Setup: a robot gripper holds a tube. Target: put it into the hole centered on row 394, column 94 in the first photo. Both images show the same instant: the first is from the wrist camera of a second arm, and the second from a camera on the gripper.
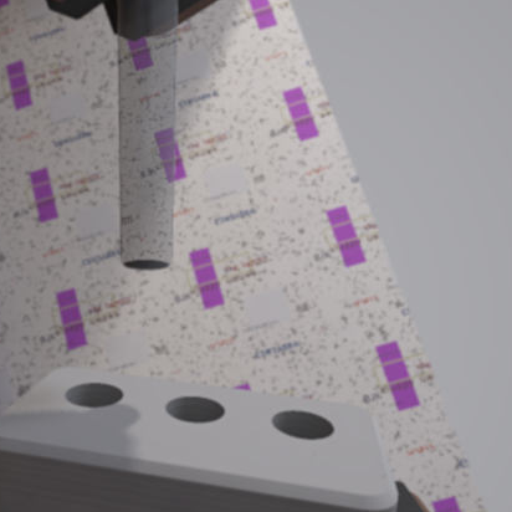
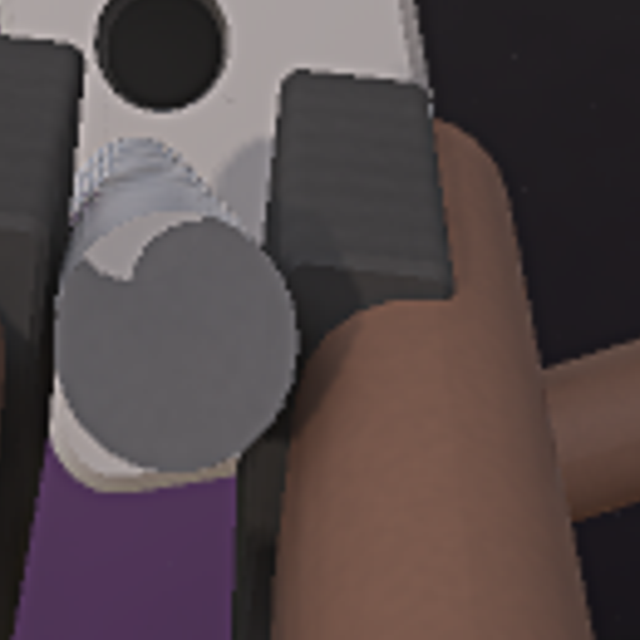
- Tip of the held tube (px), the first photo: (146, 264)
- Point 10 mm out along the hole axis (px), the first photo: (95, 348)
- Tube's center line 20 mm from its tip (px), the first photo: (147, 158)
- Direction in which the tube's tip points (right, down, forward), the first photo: [-0.03, 0.95, 0.31]
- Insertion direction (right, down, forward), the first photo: [-0.06, 0.96, 0.28]
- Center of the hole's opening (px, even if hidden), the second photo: (198, 295)
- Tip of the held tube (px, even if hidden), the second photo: (135, 207)
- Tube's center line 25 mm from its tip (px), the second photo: (143, 235)
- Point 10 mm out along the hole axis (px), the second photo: (199, 305)
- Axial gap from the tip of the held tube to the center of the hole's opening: 27.5 mm
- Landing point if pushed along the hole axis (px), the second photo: (141, 191)
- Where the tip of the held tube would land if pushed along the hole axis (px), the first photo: (141, 393)

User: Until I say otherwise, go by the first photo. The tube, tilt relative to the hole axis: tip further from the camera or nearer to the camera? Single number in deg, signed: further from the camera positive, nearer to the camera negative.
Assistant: 2

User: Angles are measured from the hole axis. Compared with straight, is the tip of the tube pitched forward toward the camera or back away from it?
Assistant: The tip is pitched back away from the camera.

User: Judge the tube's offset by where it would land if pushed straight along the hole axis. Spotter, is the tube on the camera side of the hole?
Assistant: No

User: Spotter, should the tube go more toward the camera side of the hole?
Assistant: Yes

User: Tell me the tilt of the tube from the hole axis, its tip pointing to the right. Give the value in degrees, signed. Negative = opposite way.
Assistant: 2

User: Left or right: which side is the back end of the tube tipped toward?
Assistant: Left

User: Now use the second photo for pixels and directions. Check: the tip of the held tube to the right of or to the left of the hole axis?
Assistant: Left

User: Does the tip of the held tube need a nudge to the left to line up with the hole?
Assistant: No

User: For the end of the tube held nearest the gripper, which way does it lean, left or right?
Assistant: right

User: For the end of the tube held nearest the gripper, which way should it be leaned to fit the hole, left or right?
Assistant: left
